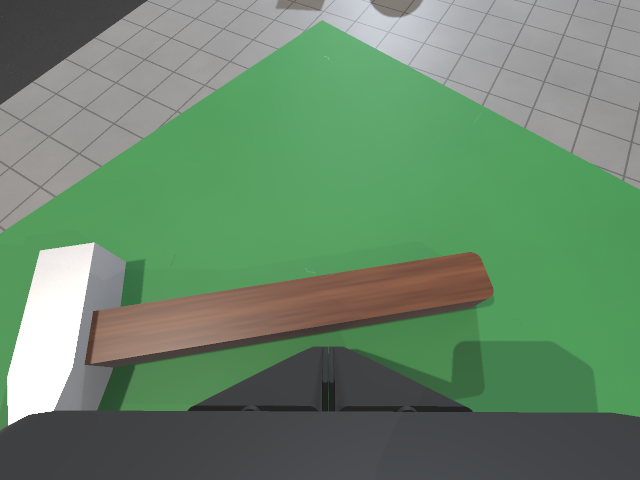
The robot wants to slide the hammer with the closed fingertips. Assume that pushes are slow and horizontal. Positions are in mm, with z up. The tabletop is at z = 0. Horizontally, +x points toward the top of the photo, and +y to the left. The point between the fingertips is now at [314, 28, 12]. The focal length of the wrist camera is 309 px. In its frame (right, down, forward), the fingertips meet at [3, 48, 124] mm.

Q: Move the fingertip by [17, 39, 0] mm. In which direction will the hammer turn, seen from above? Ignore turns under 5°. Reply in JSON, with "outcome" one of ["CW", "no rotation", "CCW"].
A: {"outcome": "CCW"}
